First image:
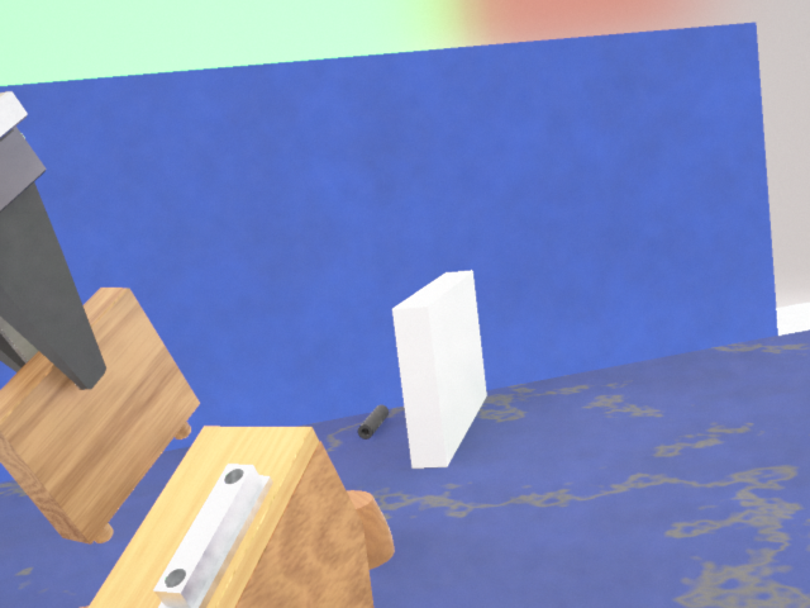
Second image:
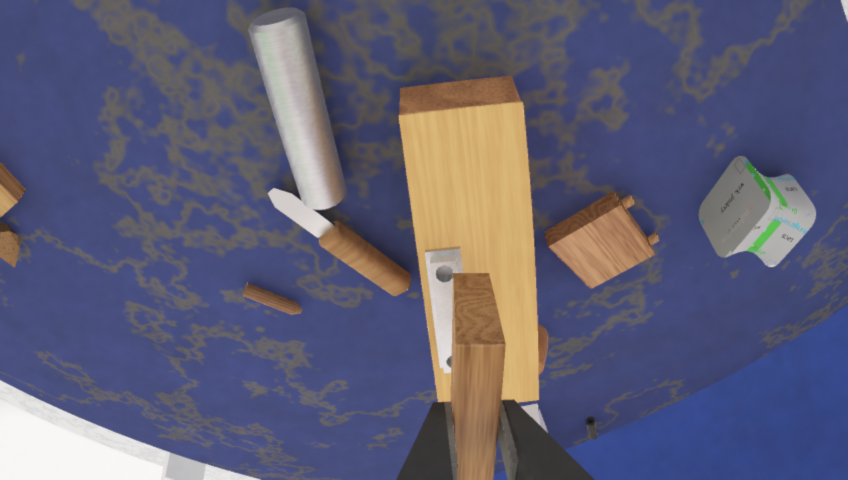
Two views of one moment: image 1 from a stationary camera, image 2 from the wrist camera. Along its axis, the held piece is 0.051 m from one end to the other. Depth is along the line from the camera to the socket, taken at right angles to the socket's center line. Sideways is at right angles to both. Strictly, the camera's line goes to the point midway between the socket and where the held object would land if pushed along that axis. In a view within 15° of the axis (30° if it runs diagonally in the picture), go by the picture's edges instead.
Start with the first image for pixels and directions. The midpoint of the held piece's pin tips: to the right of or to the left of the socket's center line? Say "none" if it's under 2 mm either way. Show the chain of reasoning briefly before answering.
Leading end at (146, 483), socket at (205, 524)
Gap along the axis ≈ 23.2 mm
Pushed straight in, it lands at (181, 535)
Its miss has a component of 26.0 px to the left
Scale that way ≈ 3.49 px/mm
Offset = 26.0 / 3.49 = 7.4 mm
=> Left
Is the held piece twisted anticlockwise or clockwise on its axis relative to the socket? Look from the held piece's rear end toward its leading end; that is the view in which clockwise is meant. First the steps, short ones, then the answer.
Across its leading end, its midline runs from (99, 544) to (188, 427)
Matched to the socket, that would run from (106, 545) to (182, 427)
So it's rolled about 7° clockwise
=> Clockwise
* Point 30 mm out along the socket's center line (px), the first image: (160, 455)
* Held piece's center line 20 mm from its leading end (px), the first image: (112, 434)
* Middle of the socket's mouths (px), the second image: (449, 320)
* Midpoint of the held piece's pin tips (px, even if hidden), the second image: (467, 338)
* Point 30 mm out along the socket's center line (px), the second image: (450, 361)
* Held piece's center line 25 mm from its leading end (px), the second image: (471, 378)
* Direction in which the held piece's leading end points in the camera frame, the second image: [0.04, -0.29, 0.96]
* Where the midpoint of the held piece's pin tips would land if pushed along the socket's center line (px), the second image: (465, 308)
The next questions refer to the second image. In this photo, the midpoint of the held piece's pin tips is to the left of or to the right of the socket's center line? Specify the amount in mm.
6.1 mm right
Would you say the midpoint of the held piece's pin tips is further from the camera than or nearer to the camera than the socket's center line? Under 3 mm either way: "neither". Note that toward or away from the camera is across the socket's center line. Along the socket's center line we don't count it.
Nearer
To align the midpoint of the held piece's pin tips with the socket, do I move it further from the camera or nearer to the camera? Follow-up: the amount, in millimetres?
4.8 mm further
